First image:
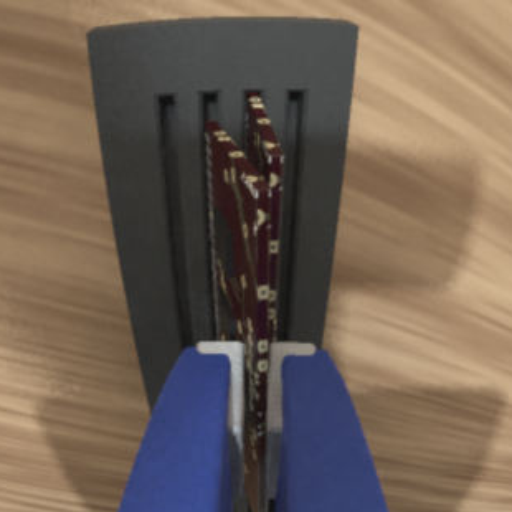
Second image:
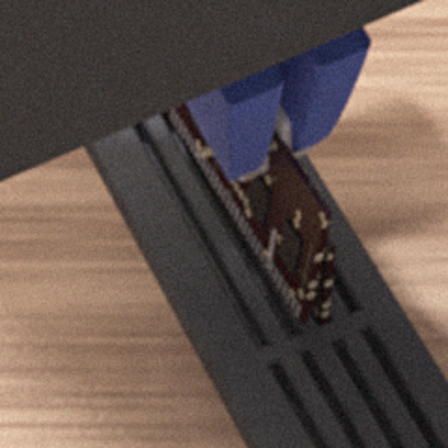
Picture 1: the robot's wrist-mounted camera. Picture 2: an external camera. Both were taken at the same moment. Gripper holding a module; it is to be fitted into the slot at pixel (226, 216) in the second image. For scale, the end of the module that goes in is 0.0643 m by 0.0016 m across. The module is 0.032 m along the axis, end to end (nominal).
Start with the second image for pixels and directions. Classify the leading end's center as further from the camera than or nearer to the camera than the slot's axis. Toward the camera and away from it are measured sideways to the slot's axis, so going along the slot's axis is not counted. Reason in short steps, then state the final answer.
The second image: leading end at (234, 214), slot at (226, 216)
The first image: leading end at (218, 290), slot at (215, 262)
Let g be the gap along the axis, d the offset away from the second image's camera, and s the offset to the right in the second image
s ≈ 1.6 mm
In the second image it looks 0.5 mm out along the axis: 0.59 g + 0.81 d = 0.5
In the first image it looks 5.4 mm out along the axis: 0.56 g - 0.73 d + 0.4 s = 5.4
Solving: g = 4.8 mm, d = -2.9 mm
Answer: nearer
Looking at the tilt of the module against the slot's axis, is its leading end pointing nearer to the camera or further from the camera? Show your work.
If it were straight, the module would be seen about 36° from end-on
It's seen about 45° from end-on
Its rear end leans 45 - 36 = 9° further from the camera, so its leading end points nearer to the camera
Answer: nearer
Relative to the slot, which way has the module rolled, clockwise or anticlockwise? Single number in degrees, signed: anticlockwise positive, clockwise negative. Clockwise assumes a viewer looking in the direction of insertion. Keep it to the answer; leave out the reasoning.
0
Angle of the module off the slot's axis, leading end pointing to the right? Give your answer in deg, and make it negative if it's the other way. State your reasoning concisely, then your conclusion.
Leading end at (234, 214)
10 mm back along its center line: (240, 180)
If it were straight, that would be at (235, 185)
The difference has a component of 4.3 px to the right
At about 4.86 px/mm, that's 4.3 / 4.86 = 0.9 mm
Its rear end leans asin(0.9 / 10) = 5° that way, so its leading end points to the left
Answer: -5
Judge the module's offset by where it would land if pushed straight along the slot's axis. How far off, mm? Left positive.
-1.6 mm
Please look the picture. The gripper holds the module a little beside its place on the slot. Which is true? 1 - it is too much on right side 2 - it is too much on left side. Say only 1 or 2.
1
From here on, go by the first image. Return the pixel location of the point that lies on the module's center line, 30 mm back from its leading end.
(258, 400)
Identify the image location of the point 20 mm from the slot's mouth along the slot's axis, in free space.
(221, 331)
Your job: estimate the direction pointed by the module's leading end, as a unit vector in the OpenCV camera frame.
[-0.27, -0.66, 0.71]
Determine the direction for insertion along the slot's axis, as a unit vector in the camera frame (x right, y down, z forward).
[-0.12, -0.73, 0.67]
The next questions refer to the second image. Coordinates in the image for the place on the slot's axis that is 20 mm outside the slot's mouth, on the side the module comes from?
(229, 158)
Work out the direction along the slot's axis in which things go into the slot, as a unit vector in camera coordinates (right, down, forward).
[0.03, 0.60, 0.80]
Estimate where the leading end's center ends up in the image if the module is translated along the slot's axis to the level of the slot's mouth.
(233, 227)
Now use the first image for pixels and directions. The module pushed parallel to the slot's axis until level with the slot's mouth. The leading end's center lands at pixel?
(216, 276)
